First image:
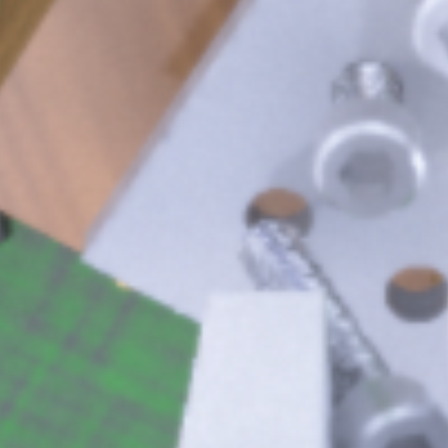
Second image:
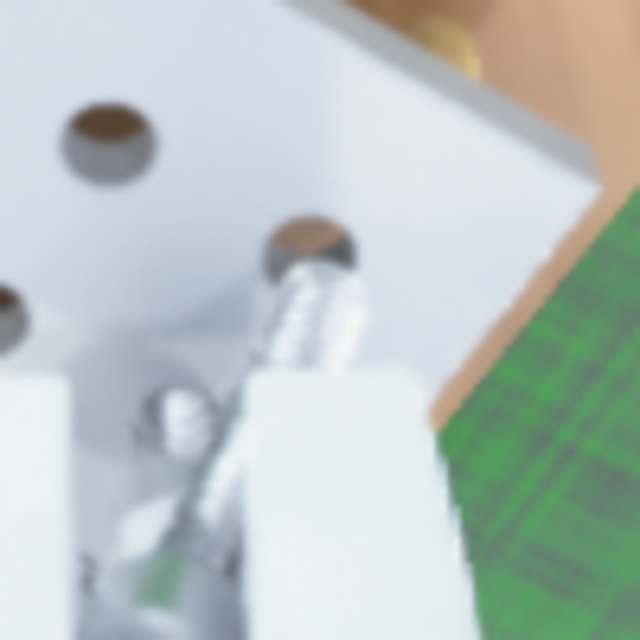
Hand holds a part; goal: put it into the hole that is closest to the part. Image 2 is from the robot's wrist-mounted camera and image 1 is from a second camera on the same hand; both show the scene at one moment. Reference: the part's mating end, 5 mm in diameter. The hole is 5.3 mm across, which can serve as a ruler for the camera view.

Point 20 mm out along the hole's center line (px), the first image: (271, 356)
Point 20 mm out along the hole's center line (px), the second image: (329, 462)
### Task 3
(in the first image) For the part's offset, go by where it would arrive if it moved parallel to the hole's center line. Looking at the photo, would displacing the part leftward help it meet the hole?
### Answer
No
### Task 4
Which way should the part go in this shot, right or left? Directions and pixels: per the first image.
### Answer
It should go right.
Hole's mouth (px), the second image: (309, 257)
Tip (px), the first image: (268, 247)
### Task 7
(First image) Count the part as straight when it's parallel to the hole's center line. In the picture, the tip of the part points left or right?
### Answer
left
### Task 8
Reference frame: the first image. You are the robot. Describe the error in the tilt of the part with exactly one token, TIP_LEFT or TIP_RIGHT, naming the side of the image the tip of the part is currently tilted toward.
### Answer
TIP_LEFT
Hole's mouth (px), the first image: (278, 218)
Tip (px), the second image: (326, 301)
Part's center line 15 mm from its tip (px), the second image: (249, 462)
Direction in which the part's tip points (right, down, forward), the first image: [-0.31, -0.44, 0.84]
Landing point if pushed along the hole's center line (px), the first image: (270, 218)
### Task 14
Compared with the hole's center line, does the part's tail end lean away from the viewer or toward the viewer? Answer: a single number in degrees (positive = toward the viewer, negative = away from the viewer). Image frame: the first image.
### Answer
4
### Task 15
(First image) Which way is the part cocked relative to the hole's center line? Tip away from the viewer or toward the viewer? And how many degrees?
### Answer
4° away
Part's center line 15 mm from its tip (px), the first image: (326, 337)
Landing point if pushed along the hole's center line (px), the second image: (321, 257)
